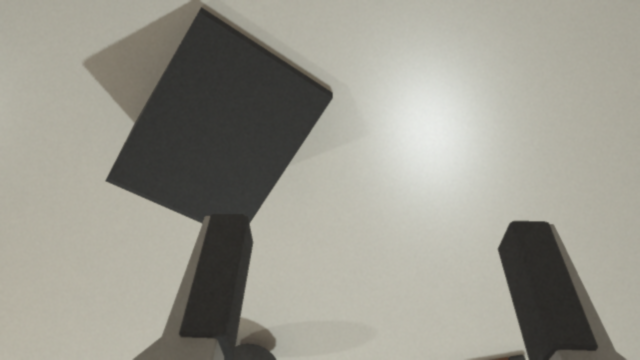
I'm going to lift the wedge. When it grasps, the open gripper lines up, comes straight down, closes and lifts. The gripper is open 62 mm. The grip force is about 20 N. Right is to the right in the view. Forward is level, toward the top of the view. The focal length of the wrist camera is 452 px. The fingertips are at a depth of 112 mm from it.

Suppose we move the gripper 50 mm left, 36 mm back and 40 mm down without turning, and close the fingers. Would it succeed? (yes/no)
no

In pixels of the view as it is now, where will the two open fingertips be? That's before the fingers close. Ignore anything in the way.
[143, 199] and [310, 203]
